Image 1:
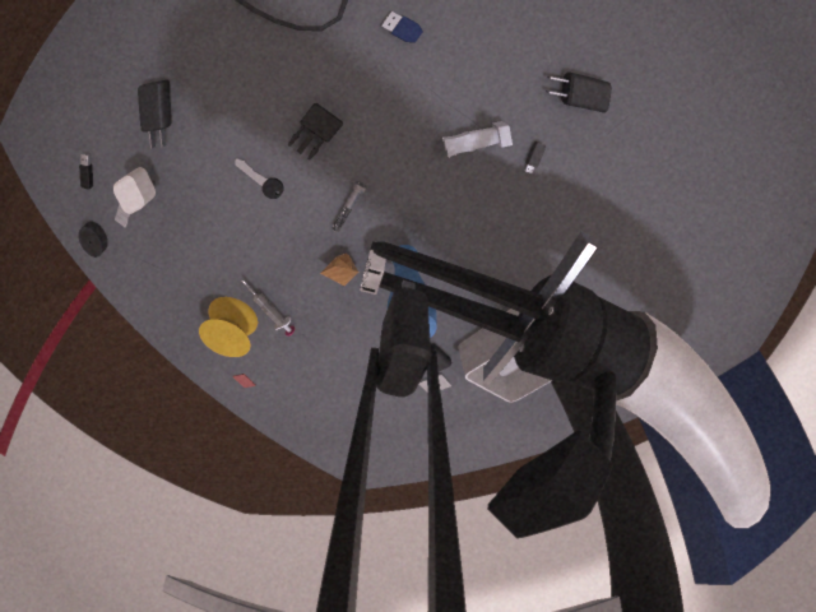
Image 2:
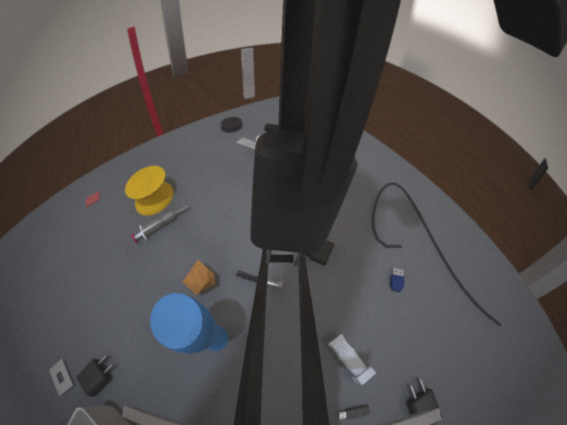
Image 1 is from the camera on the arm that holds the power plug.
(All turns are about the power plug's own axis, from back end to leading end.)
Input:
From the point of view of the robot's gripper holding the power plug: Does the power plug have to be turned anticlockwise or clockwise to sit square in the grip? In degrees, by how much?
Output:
16° anticlockwise
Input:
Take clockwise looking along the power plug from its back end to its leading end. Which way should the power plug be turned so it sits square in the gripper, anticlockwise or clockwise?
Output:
Anticlockwise
